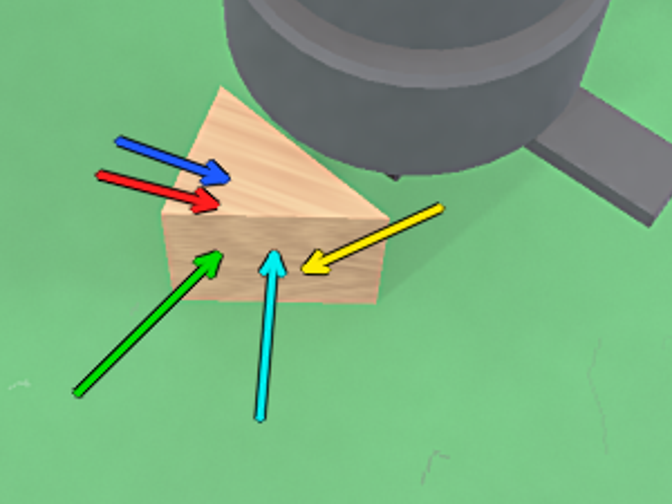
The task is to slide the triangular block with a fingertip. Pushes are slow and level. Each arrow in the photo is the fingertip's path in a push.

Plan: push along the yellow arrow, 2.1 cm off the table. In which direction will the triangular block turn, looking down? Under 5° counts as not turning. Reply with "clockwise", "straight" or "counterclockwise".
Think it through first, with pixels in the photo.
The push goes from (439, 208) to (306, 269).
In the photo, it goes mostly left.
The center of mass is at (257, 219).
The push's line passes below the center of mass.
Pushing left, below the center of mass, turns it clockwise.
Answer: clockwise
